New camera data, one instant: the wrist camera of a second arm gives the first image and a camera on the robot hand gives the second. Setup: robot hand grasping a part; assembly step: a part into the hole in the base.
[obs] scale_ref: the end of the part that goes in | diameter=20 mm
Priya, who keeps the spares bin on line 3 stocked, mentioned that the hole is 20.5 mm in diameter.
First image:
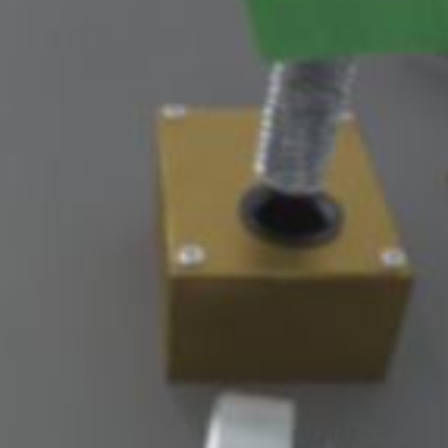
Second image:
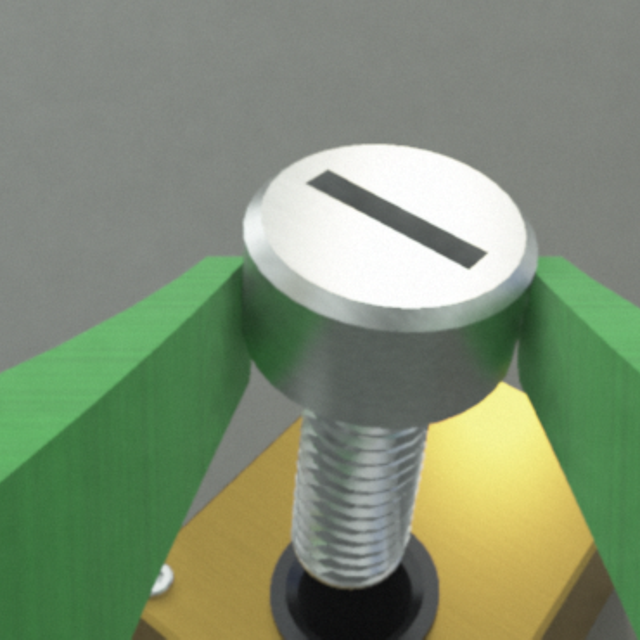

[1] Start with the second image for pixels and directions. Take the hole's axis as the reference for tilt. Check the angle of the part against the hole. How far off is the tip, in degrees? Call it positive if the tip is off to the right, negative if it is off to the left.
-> -6°
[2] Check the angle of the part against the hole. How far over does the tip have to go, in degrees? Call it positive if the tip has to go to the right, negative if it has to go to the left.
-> +6°
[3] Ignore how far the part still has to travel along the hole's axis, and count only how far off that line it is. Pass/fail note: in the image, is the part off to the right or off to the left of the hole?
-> Off to the left
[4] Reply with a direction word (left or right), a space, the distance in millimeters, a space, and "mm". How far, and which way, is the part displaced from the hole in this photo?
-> left 1 mm
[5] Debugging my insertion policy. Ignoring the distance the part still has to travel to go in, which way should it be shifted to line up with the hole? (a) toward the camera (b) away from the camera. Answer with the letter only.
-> a
